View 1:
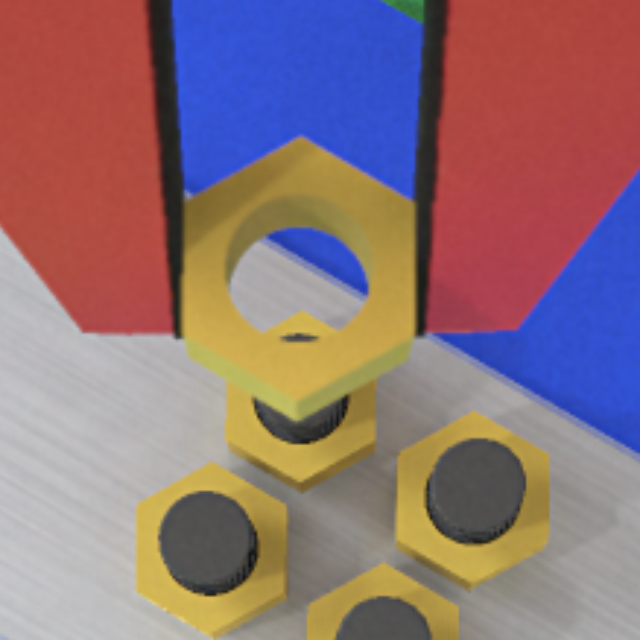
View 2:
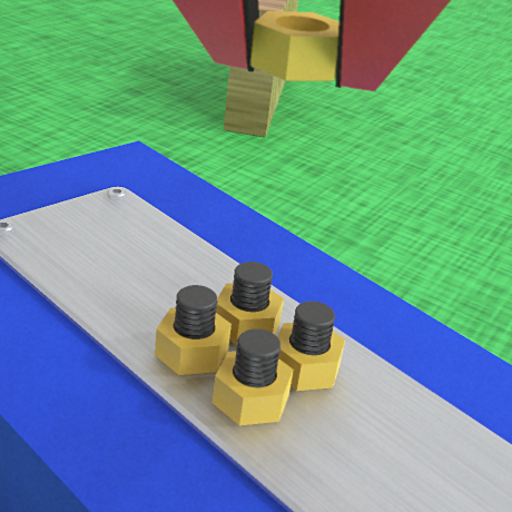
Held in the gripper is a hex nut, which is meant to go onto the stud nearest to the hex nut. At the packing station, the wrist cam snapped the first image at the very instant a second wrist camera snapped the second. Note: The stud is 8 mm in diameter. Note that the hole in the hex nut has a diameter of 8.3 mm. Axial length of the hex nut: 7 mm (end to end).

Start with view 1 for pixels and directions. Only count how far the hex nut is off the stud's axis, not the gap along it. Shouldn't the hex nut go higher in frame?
Yes
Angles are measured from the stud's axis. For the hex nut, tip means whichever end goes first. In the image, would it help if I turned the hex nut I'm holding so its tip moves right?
Yes
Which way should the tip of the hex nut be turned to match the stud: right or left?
Right
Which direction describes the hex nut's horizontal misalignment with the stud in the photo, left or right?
Right
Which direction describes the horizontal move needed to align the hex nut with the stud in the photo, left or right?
Left
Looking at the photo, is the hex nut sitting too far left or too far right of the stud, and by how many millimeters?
Too far right, 1.3 mm
